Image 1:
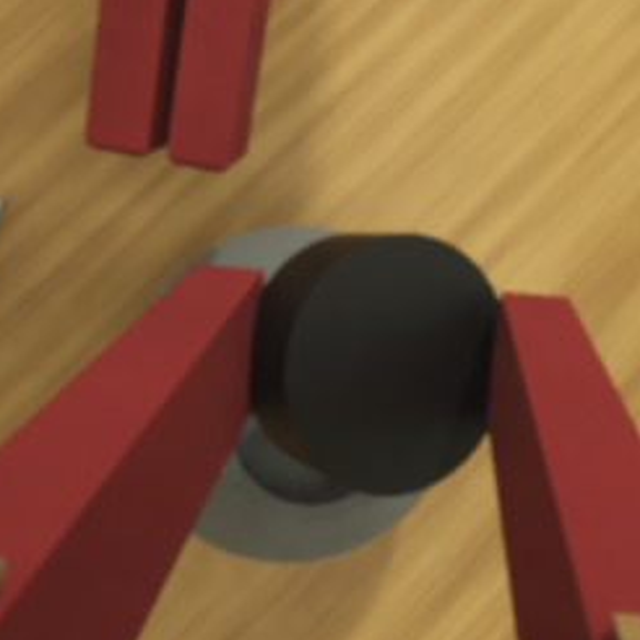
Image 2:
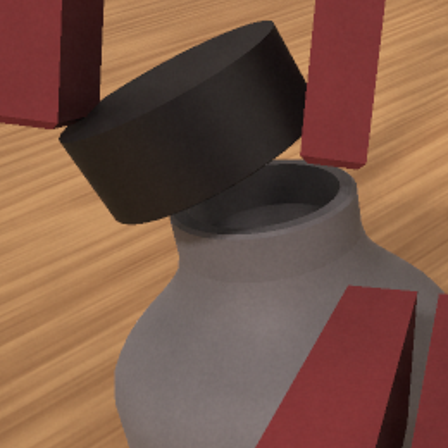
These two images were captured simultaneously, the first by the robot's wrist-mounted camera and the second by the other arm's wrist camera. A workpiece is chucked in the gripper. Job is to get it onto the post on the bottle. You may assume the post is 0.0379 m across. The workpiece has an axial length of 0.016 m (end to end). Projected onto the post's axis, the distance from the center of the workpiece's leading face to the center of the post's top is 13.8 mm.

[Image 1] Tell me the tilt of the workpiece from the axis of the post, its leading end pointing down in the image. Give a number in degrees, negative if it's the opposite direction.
-2
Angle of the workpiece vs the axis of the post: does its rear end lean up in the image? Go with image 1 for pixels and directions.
no
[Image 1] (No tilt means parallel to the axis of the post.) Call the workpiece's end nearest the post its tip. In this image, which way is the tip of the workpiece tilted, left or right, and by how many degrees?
Left, 20 degrees
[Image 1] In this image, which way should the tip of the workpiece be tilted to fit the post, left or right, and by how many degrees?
Right, 20 degrees
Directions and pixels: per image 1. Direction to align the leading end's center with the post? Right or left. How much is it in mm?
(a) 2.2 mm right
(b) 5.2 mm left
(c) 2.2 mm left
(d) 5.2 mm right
b
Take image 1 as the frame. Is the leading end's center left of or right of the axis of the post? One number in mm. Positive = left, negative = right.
-5.2
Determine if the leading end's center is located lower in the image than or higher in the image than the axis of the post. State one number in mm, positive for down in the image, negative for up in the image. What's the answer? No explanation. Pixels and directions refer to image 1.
-14.3
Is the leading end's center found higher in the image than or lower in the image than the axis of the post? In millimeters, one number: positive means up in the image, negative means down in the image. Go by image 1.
14.3
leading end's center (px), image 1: [355, 352]
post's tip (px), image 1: [316, 422]
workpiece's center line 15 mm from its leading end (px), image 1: [401, 364]
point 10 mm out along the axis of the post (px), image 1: [322, 432]
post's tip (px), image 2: [263, 193]
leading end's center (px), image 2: [217, 159]
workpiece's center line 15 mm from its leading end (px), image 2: [171, 85]
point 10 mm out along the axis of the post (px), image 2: [254, 147]
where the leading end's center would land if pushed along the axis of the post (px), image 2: [232, 227]
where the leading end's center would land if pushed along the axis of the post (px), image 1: [343, 345]
